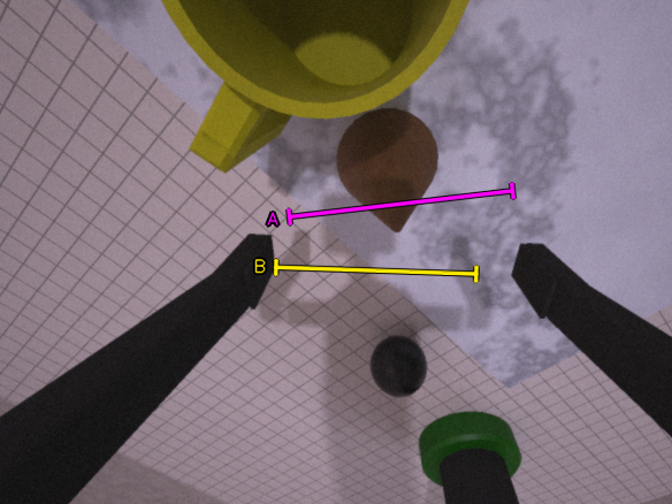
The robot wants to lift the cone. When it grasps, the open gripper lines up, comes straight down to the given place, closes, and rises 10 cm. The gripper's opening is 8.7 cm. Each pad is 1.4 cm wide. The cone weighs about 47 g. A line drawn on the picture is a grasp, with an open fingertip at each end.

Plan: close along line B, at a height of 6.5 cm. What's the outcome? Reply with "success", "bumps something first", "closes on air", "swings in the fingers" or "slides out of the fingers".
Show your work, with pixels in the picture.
Open fingertips: [275, 267] and [476, 273]
Way in: clear.
Between the pads: nothing. They close 1.6 cm to the side of it.
Answer: closes on air
